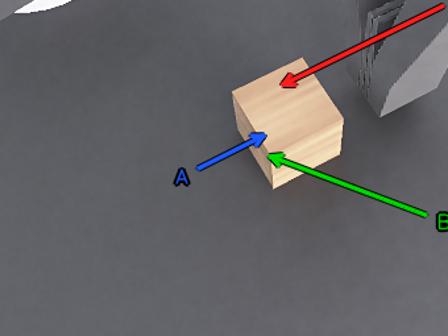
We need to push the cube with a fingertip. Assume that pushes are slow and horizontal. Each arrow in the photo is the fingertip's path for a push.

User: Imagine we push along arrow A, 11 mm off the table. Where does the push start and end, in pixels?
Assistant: From [198, 168] to [263, 135]

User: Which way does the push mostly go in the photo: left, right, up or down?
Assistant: right

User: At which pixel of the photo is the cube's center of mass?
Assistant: [287, 124]

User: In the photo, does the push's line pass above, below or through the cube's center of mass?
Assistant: Through it

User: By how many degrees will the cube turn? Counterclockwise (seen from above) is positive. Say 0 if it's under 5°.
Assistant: 0
